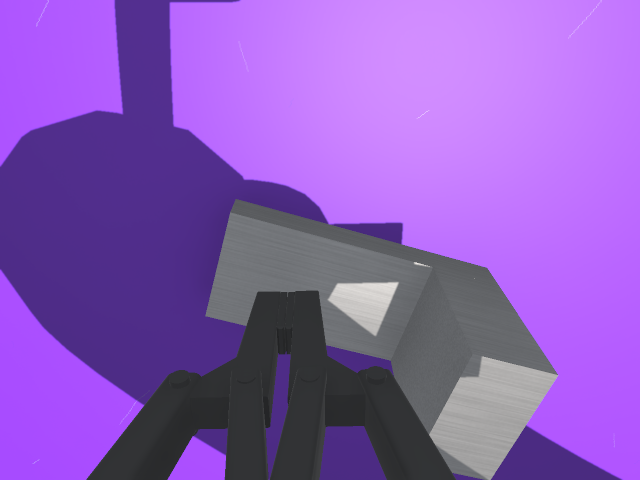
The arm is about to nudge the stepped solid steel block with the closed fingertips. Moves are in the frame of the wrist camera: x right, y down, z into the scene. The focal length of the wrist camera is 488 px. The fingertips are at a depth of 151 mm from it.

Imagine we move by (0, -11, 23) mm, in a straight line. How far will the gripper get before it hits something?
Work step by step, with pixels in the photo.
Path of the gripper's tip: (288, 304) to (292, 265)
Height above the table: 31 mm to 5 mm
After 19 mm, a finger hits the stepped solid steel block at (292, 262).
Answer: About 19 mm
